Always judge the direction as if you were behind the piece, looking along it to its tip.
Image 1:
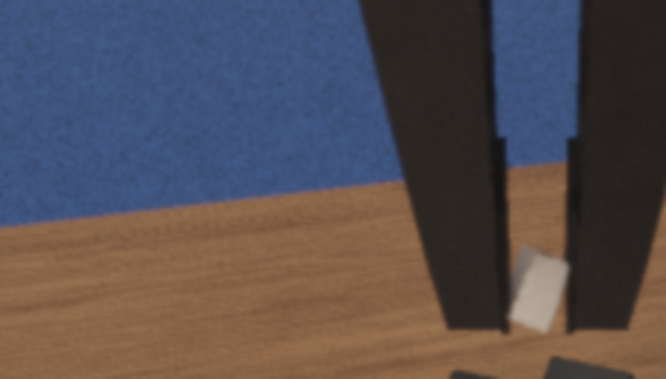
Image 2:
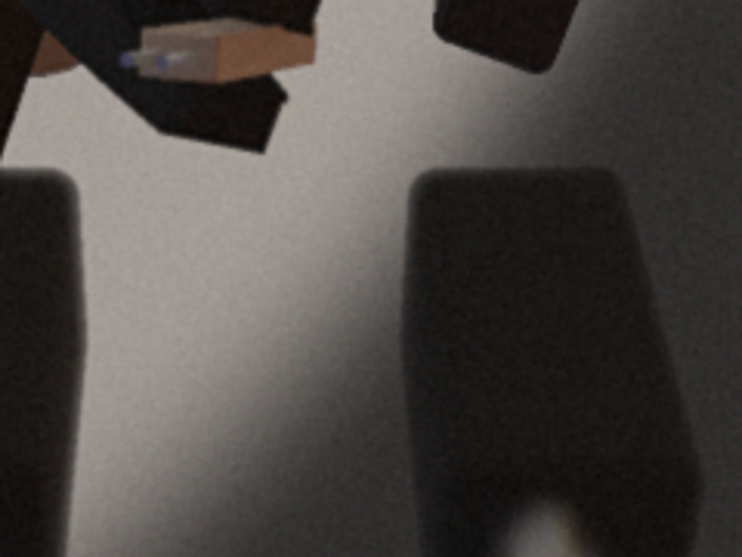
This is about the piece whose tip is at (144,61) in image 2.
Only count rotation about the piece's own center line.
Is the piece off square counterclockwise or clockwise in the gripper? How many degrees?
21° clockwise
